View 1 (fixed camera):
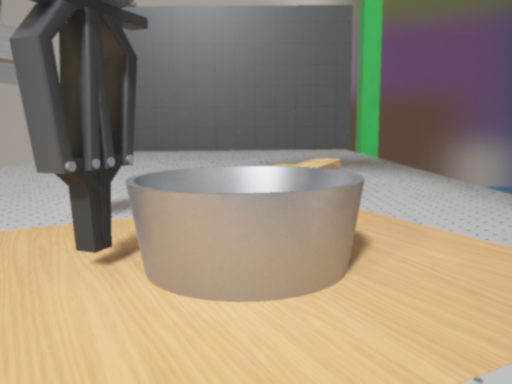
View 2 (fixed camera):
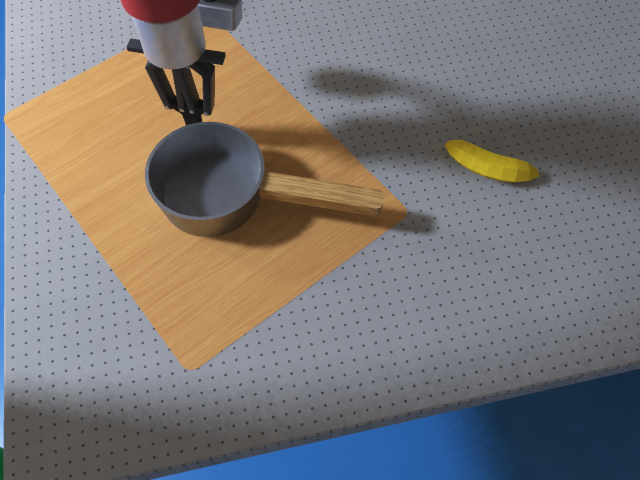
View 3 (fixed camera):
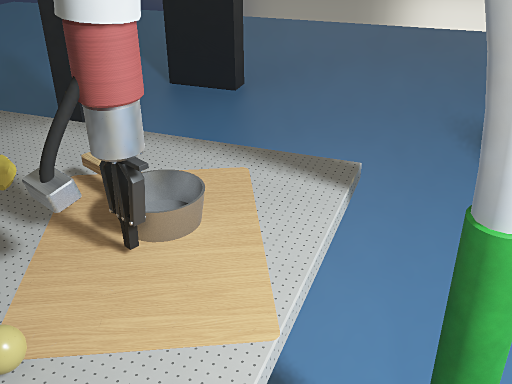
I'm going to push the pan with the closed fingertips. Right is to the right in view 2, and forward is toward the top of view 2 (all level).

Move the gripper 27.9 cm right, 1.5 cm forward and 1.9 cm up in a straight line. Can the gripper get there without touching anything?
Yes
